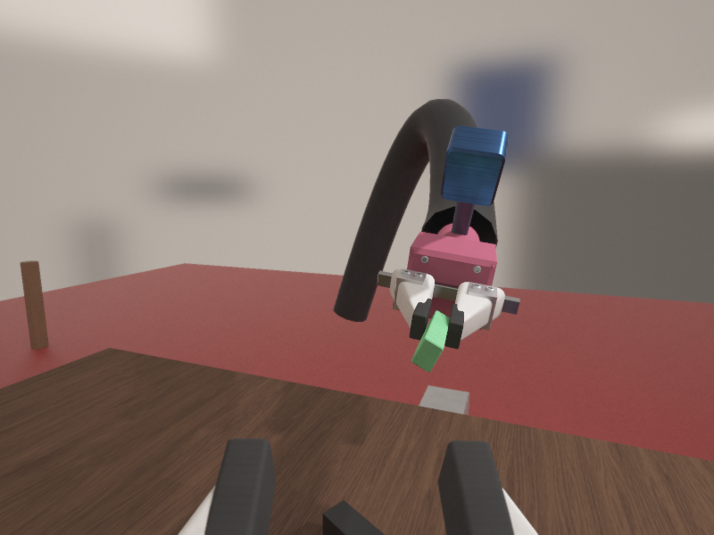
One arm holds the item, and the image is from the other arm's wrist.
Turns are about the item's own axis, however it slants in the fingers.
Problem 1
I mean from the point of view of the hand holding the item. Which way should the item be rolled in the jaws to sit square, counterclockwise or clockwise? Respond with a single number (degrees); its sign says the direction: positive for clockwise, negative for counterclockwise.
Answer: 18

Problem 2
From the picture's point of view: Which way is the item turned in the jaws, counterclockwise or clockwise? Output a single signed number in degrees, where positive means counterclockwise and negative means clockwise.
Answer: -18

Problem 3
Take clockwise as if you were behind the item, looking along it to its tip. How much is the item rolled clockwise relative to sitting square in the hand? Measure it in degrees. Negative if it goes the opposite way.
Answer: -18

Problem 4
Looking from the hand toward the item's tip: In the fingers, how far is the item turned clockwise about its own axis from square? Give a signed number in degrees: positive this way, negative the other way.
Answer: -18
